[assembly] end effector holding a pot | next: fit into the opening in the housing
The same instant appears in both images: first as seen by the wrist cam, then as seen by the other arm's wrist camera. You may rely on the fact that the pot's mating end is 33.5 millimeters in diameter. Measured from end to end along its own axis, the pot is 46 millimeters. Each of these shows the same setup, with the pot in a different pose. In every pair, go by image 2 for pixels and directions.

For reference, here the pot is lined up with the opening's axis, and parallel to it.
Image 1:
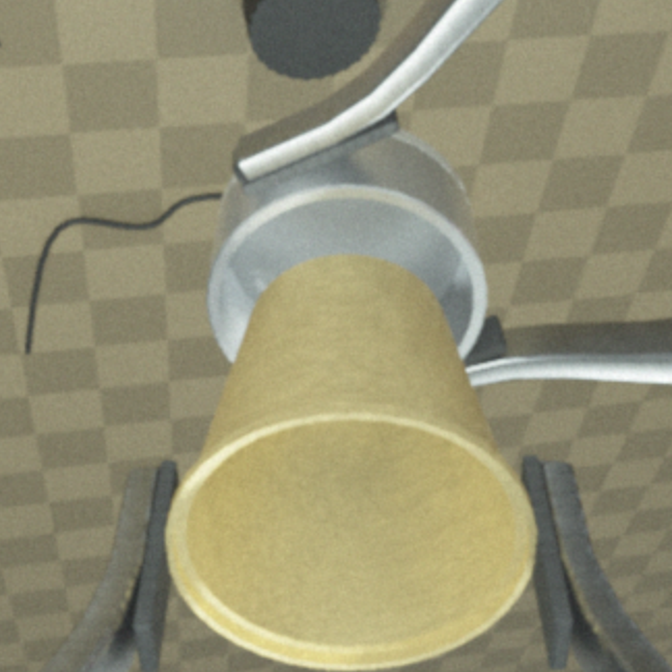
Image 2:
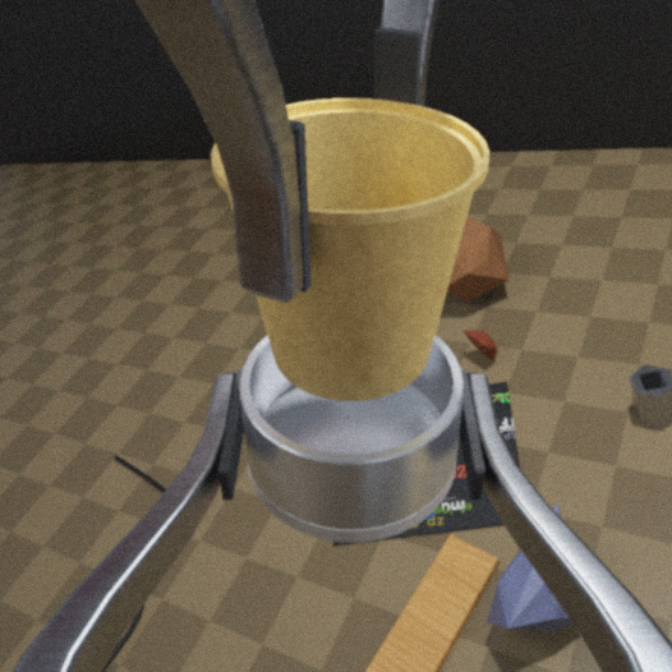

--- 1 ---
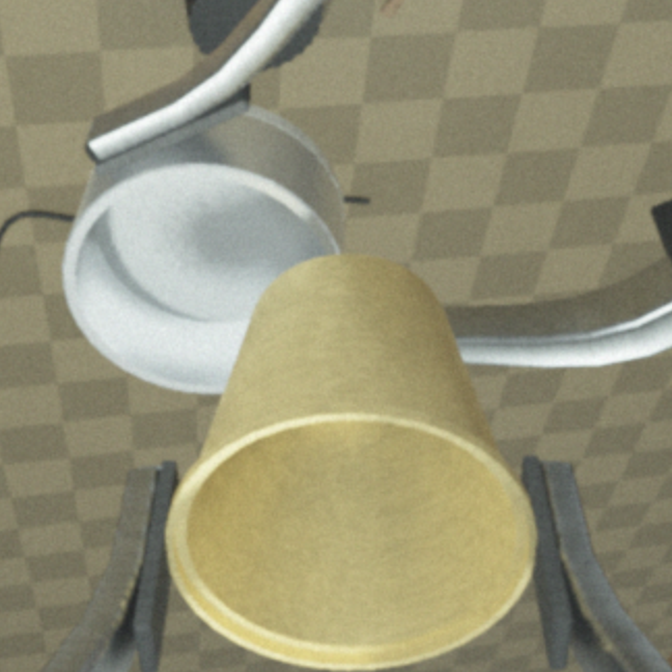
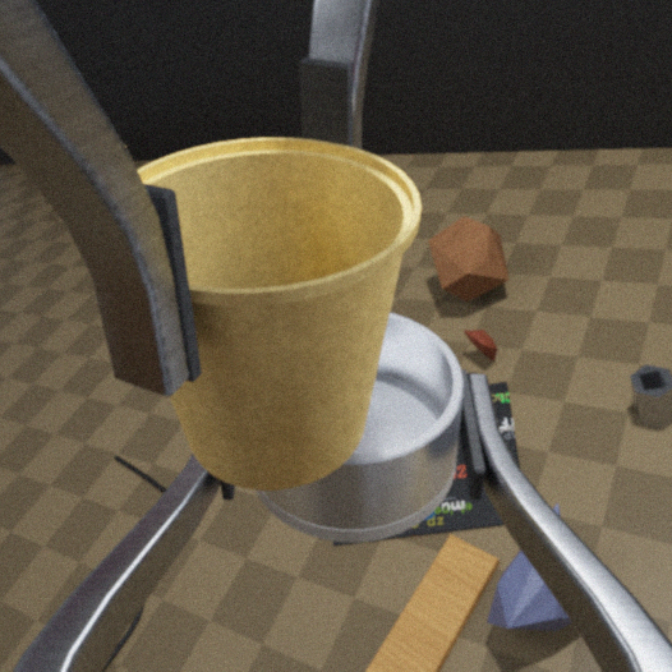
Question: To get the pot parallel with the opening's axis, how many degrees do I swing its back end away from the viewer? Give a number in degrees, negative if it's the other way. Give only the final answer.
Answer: 0
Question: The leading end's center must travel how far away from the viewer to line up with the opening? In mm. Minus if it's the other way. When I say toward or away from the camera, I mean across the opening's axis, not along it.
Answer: 19.9
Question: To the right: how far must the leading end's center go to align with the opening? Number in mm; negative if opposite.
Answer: 15.4

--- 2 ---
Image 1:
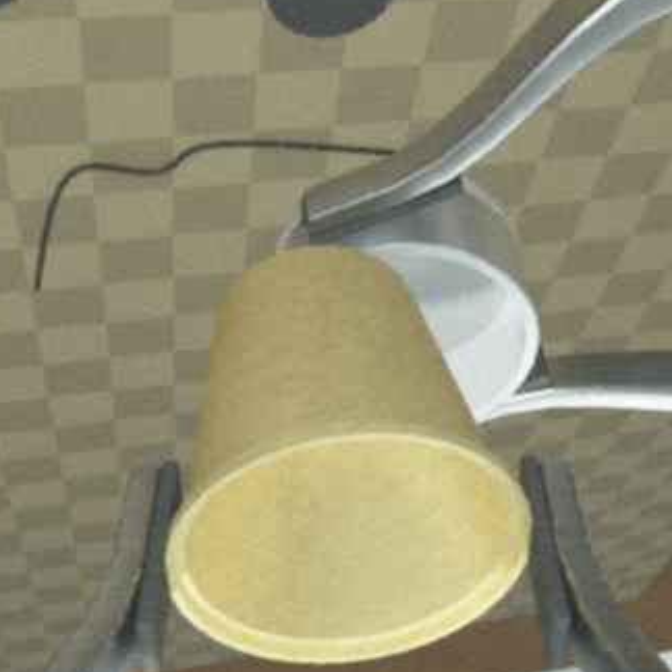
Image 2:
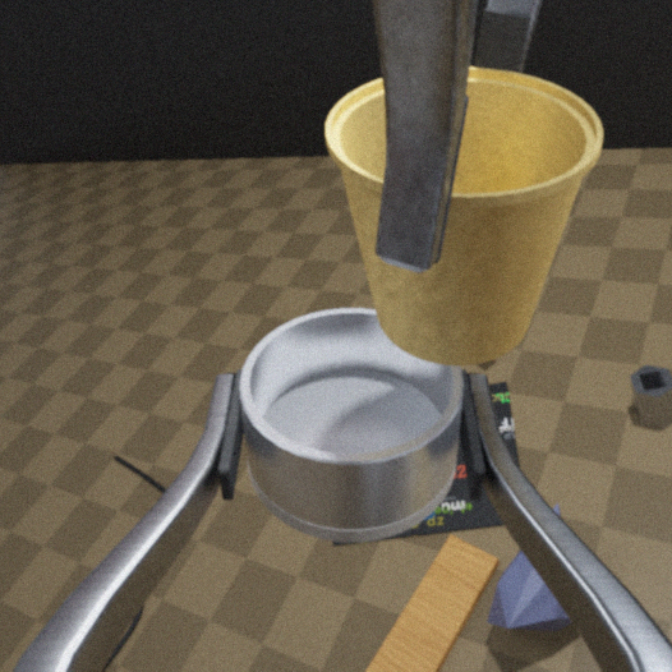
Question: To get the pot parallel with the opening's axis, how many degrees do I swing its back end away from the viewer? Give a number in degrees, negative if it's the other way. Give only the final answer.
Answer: 6
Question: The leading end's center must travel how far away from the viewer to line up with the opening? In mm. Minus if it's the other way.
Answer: -9.7
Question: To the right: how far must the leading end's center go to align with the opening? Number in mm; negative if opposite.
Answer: -21.6

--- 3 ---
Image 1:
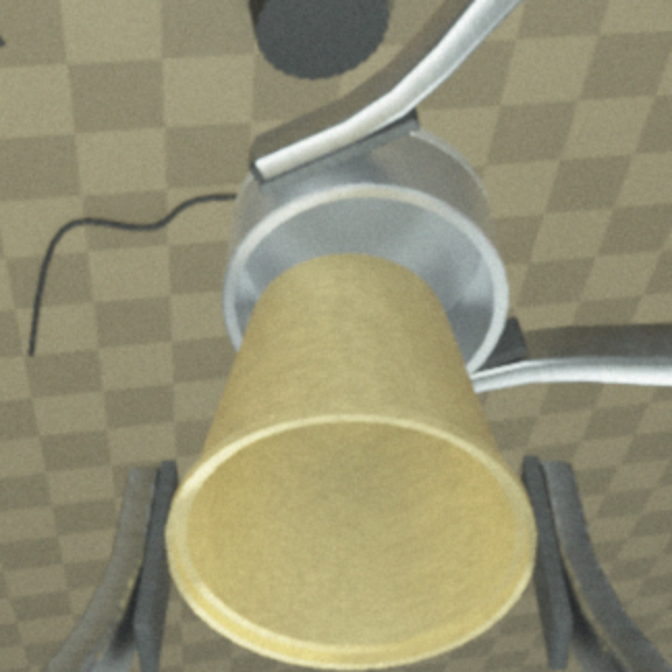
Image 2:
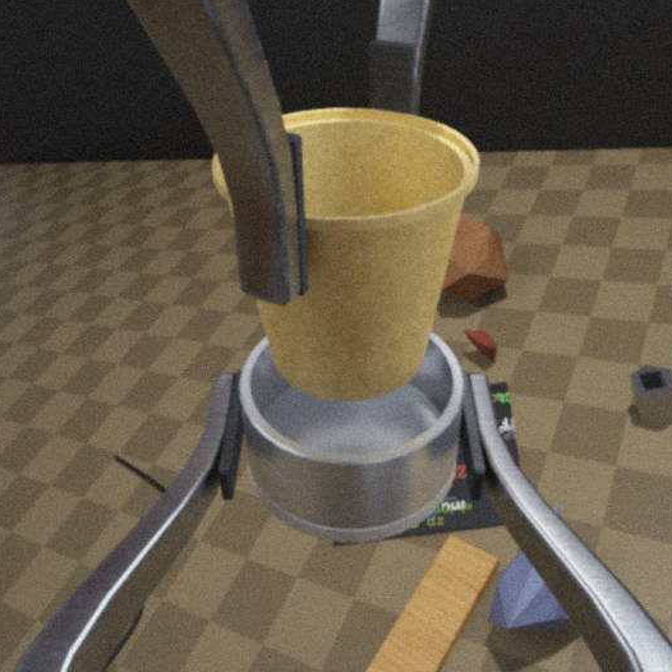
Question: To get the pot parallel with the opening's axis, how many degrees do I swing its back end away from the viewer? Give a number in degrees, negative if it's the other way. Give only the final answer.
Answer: 0
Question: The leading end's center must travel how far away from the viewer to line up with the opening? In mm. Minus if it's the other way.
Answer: -3.5
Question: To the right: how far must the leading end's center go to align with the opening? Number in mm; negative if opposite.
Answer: 0.6

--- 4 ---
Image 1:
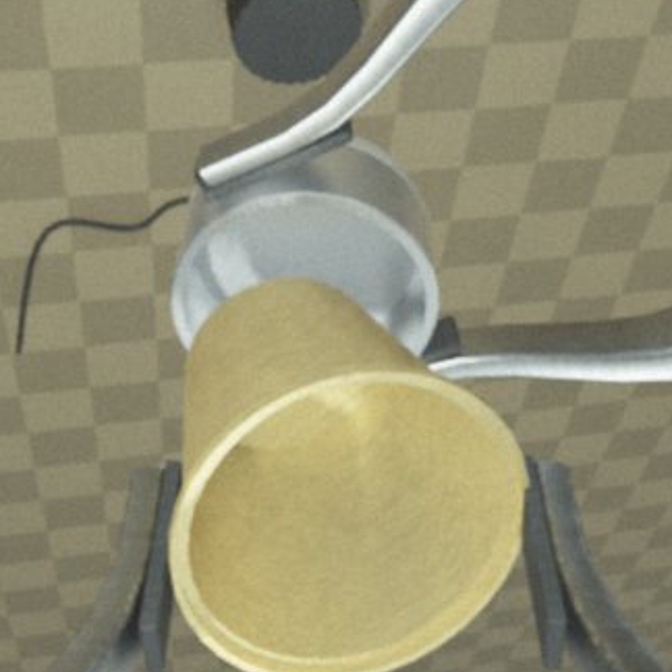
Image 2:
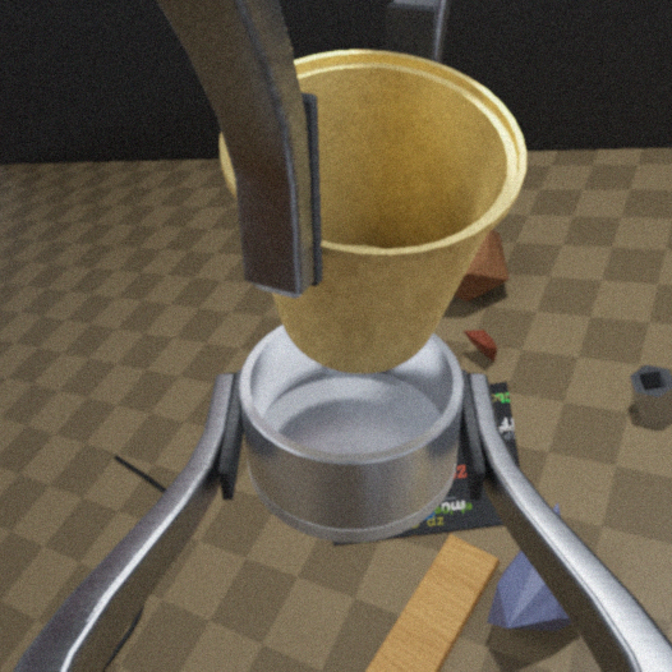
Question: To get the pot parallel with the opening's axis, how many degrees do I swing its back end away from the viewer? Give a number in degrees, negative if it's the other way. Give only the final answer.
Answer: 17
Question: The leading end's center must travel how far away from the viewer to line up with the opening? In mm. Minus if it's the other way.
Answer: -3.0
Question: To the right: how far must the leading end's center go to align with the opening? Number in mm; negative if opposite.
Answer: -1.6
